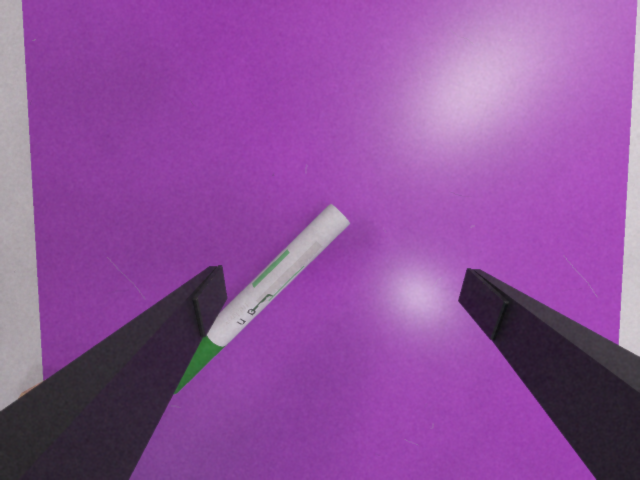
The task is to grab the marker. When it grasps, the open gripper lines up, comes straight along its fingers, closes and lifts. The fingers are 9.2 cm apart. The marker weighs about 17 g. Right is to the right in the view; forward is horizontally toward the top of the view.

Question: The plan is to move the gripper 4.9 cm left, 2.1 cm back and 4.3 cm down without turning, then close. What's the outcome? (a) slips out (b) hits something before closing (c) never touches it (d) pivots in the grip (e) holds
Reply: a
